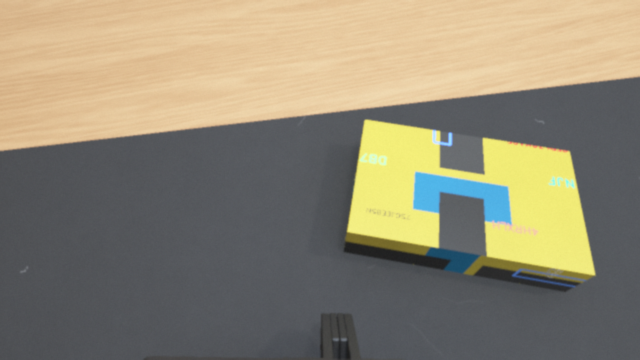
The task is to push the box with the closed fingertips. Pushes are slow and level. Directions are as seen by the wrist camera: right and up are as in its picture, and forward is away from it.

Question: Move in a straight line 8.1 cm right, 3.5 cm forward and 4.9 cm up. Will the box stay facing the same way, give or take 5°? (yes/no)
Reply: no

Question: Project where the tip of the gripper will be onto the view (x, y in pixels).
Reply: (511, 192)

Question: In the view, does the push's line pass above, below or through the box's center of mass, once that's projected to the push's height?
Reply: Below it

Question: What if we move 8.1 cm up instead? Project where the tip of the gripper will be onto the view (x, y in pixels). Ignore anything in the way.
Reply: (335, 106)
